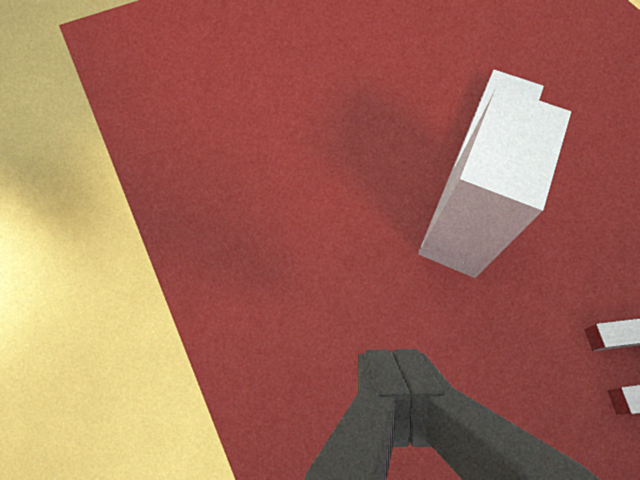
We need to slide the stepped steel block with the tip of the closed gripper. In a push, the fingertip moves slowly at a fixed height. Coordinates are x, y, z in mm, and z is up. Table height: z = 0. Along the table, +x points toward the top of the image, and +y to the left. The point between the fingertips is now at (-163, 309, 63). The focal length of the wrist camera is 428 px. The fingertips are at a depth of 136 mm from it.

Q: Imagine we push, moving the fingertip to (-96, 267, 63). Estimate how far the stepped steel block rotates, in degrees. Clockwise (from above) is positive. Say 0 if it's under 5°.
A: 0

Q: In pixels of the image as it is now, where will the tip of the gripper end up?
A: (487, 190)

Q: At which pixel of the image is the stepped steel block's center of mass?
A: (487, 177)
